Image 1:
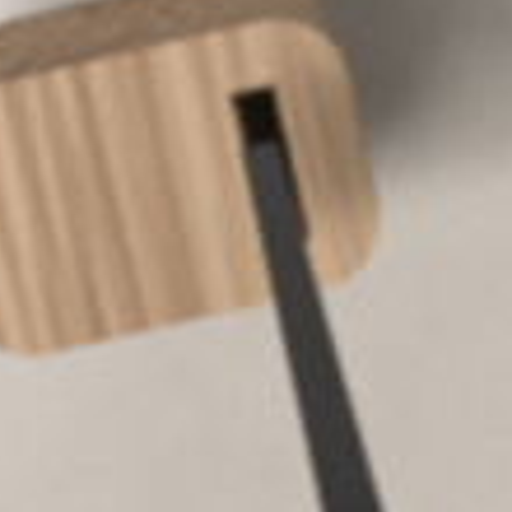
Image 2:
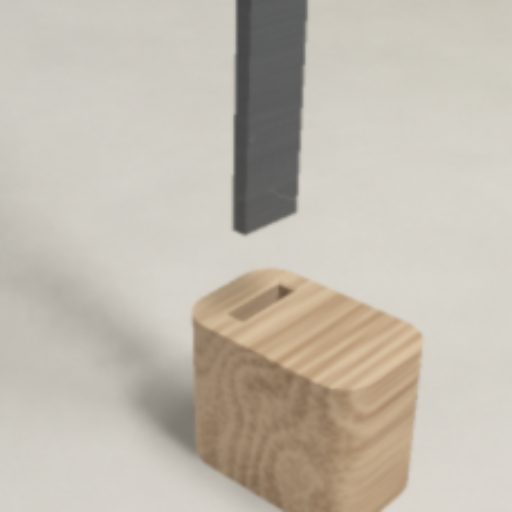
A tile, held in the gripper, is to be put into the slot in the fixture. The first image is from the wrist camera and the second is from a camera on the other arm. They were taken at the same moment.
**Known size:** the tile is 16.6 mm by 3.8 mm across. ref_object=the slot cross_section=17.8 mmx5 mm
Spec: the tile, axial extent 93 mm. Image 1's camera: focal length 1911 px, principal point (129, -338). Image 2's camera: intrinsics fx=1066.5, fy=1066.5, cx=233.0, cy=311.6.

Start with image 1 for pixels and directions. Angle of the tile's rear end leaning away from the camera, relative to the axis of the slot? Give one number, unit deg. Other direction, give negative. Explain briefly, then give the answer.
If it were straight, the tile would be seen about 17° from end-on
It's seen about 20° from end-on
Its rear end leans 20 - 17 = 3° away from the camera, so its tip points toward the camera
=> 3
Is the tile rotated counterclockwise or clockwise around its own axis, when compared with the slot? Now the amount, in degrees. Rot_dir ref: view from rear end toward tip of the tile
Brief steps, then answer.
Across its tip, its midline runs from (256, 228) to (293, 220)
Matched to the slot, that would run from (256, 228) to (293, 219)
So it's rolled about 1° clockwise
=> clockwise, 1°
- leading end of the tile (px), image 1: (275, 224)
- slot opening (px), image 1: (272, 167)
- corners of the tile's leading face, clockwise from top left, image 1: (239, 149), (276, 140), (311, 298), (274, 306)
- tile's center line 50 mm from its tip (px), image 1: (333, 454)
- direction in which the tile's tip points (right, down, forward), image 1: [-0.01, -0.05, 1.00]
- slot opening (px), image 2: (260, 300)
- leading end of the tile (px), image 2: (265, 222)
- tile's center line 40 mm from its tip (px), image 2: (271, 35)
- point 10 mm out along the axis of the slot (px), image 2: (261, 261)
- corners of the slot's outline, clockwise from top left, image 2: (225, 312), (278, 281), (295, 289), (242, 320)
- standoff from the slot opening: 20.1 mm
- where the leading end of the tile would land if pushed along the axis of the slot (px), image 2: (264, 302)
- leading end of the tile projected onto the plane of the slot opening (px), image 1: (263, 169)
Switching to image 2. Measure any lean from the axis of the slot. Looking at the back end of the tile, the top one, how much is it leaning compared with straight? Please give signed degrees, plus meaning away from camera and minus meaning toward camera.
+3°
